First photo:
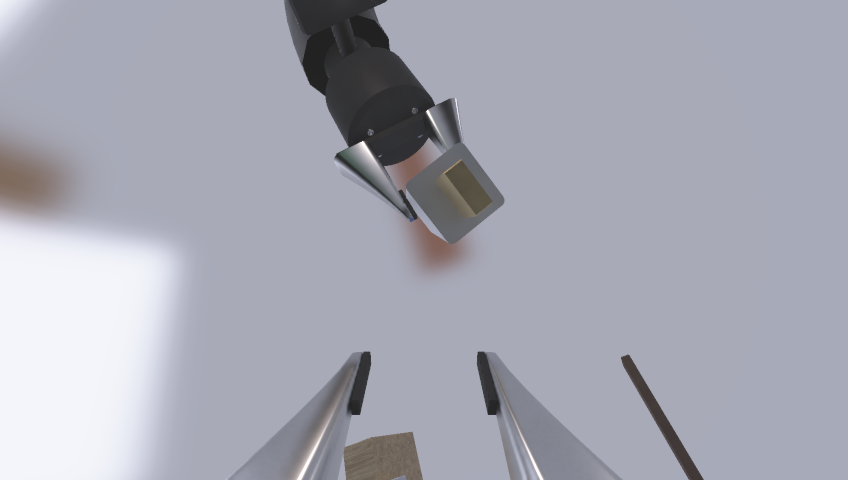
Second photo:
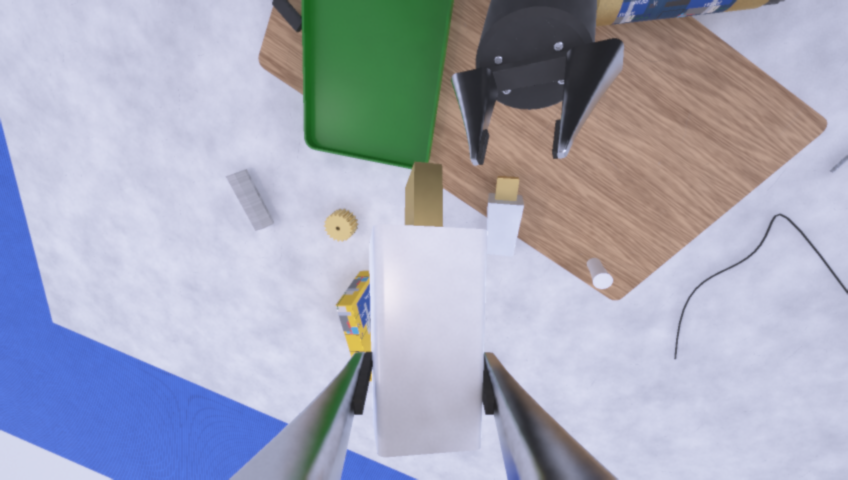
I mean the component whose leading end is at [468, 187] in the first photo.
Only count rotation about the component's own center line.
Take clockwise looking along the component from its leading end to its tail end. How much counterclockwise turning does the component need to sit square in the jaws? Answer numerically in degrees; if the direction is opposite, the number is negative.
-11.0
